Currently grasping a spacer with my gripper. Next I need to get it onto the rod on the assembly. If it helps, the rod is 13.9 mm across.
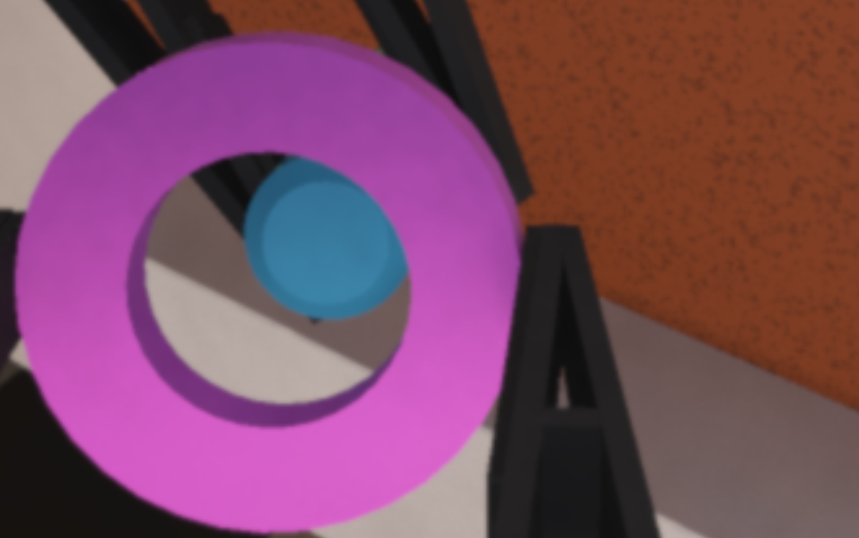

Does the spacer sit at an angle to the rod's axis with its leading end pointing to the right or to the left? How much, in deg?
0°
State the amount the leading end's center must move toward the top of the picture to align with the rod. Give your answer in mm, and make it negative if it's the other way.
+1.6
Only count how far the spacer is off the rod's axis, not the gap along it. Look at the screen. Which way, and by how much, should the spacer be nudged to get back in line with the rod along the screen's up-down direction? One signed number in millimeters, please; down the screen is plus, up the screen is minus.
-1.6 mm
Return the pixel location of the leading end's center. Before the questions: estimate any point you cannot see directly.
(283, 271)
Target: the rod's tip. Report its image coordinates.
(325, 243)
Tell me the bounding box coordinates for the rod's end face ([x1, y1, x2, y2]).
[262, 181, 388, 304]
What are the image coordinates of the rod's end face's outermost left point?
(262, 243)
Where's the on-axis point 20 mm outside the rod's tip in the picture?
(269, 326)
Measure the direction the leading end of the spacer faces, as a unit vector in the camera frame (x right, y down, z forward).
[-0.01, -0.11, 0.99]
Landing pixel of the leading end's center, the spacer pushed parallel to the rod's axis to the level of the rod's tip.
(289, 263)
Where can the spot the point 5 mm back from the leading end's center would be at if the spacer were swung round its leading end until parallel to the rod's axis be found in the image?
(269, 290)
